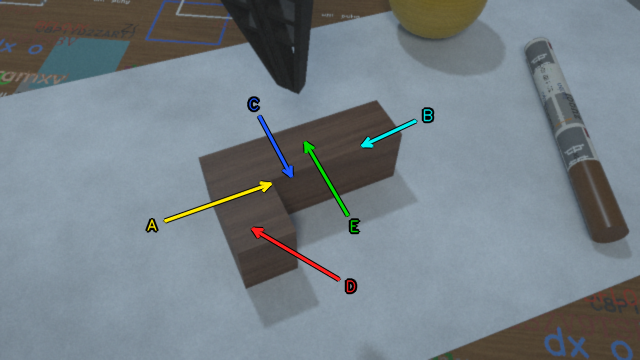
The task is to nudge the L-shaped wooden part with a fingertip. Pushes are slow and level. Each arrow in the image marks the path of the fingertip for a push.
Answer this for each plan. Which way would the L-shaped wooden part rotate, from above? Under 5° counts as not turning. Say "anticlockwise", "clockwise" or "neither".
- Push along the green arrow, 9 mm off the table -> anticlockwise
